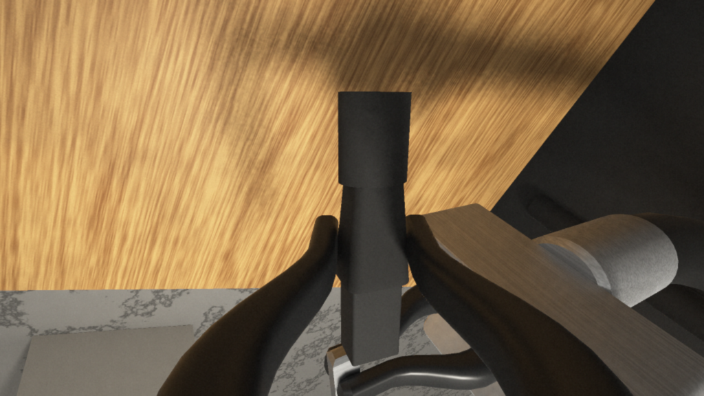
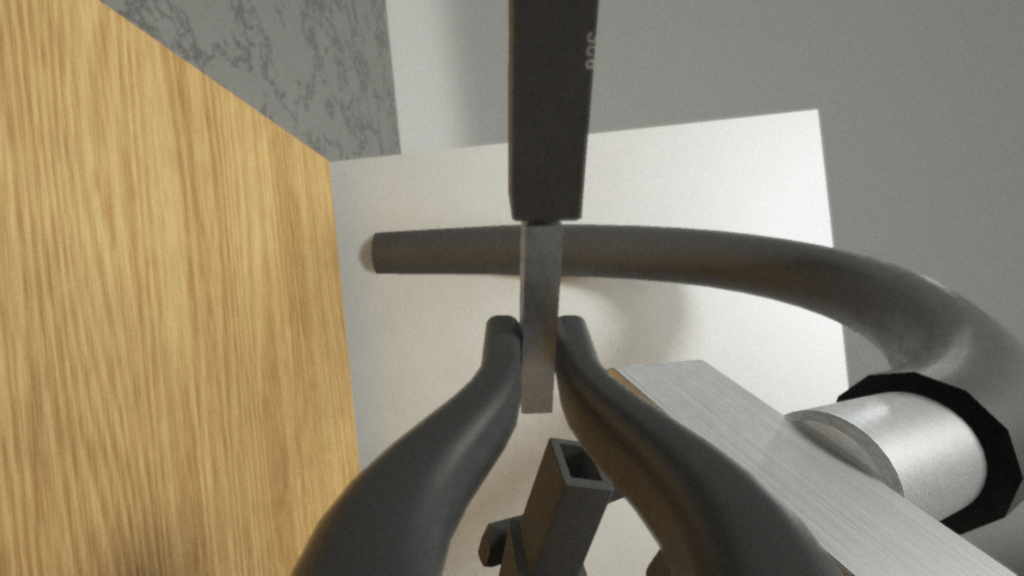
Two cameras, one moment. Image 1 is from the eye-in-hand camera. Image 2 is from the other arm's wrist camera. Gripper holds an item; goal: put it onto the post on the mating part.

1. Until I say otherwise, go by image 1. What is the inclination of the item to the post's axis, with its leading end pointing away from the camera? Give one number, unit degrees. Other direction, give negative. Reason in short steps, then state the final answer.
If it were straight, the item would be seen about 32° from end-on
It's seen about 50° from end-on
Its tail end leans 50 - 32 = 18° away from the camera, so its leading end points toward the camera
So: -18

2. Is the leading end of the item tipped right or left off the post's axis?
Left

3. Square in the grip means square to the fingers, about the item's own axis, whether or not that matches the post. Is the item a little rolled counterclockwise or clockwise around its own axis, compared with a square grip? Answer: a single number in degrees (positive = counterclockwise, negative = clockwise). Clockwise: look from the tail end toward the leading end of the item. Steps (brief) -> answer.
Across its leading end, its midline runs from [346, 354] to [391, 342]
Square in the fingers, that would run from [344, 348] to [393, 348]
So it's rolled about 21° counterclockwise
So: 21

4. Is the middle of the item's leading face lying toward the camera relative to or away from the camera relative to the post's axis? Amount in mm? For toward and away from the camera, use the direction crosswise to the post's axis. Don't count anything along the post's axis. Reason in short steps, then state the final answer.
Image 1: leading end at [369, 348], post at [342, 351]
Image 2: leading end at [580, 461], post at [534, 402]
Let g be the gap along the axis, d the offset away from image 1's camera, and s the offset to the right in image 1
s ≈ 7.7 mm
In image 1 it looks 0.1 mm out along the axis: 0.53 g + 0.85 d - 0.05 s = 0.1
In image 2 it looks 10.6 mm out along the axis: 0.75 g + 0.33 d + 0.57 s = 10.6
Solving: g = 11.1 mm, d = -6.3 mm
So: Toward, 6.3 mm

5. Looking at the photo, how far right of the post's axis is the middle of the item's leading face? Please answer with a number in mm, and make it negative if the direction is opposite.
7.7

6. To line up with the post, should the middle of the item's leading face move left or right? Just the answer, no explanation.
Left

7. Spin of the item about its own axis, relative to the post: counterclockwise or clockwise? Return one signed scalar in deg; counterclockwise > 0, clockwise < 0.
-4

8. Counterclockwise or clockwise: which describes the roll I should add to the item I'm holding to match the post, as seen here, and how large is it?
Counterclockwise, 4°.
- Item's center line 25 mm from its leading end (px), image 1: [371, 266]
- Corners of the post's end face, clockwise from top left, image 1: [331, 351], [349, 343], [353, 351], [335, 359]
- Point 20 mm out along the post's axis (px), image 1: [339, 309]
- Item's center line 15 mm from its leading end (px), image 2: [557, 521]
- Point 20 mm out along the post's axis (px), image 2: [531, 476]
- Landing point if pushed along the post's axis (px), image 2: [584, 418]
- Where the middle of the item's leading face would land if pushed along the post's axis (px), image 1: [369, 370]

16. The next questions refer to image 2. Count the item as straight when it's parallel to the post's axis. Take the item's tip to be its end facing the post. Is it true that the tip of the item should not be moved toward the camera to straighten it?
No

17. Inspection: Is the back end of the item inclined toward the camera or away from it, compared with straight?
The back end is inclined 12° toward the camera.
